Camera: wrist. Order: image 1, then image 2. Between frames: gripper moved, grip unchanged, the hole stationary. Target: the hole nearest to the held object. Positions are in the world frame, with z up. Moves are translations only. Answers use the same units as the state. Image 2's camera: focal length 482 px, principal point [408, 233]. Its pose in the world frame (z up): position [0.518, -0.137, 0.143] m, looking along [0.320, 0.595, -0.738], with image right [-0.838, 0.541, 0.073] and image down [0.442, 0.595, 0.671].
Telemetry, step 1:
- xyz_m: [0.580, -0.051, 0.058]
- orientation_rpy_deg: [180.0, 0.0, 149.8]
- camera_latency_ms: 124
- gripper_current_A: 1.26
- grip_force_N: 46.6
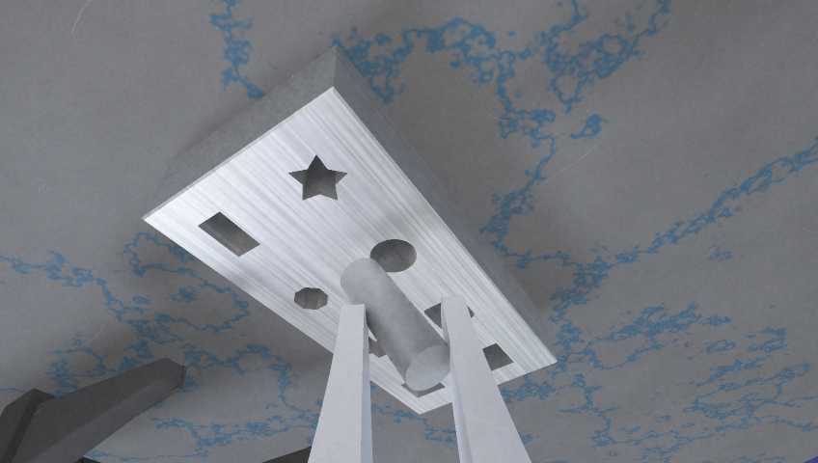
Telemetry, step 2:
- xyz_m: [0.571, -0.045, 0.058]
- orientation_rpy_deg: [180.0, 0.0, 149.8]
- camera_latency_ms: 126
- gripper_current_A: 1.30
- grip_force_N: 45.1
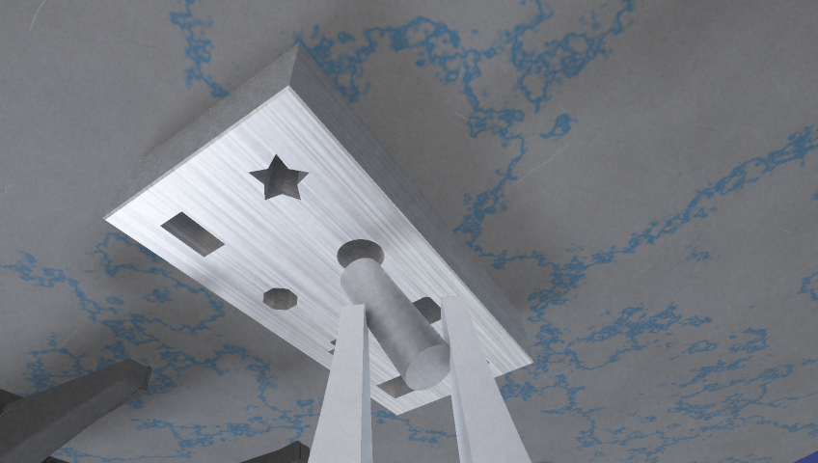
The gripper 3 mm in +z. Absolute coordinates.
[0.571, -0.045, 0.061]

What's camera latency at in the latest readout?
126 ms

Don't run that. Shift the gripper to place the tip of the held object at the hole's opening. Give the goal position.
[0.572, -0.044, 0.047]
